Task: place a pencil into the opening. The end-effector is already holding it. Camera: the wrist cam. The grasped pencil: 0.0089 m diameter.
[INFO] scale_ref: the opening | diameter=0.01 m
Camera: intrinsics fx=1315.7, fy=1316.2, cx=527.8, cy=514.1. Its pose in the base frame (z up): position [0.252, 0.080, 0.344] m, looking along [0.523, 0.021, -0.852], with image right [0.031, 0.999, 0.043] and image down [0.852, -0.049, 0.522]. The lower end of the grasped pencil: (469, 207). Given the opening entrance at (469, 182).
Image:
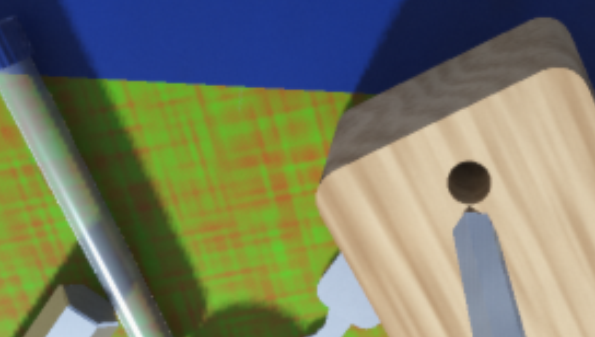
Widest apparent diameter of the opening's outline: 44 px
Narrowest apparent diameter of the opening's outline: 43 px
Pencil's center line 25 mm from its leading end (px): (478, 249)
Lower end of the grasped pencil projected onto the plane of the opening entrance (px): (468, 170)
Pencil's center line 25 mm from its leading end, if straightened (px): (469, 250)

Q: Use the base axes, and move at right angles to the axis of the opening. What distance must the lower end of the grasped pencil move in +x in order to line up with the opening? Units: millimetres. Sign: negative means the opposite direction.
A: +2.7

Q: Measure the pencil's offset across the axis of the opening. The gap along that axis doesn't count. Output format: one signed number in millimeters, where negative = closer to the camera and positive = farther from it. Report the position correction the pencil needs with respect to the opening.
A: 2.7

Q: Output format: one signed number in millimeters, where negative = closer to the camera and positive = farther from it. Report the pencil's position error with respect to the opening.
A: -2.7

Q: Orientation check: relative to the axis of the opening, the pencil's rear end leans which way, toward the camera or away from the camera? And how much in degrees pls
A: 0°

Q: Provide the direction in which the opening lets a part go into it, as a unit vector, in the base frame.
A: [0.00, 0.00, -1.00]

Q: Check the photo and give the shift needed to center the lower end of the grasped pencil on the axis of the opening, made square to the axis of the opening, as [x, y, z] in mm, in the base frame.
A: [2.7, 0.0, 0.0]

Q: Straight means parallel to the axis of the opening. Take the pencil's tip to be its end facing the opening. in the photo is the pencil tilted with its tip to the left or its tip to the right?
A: left
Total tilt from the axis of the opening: 4°
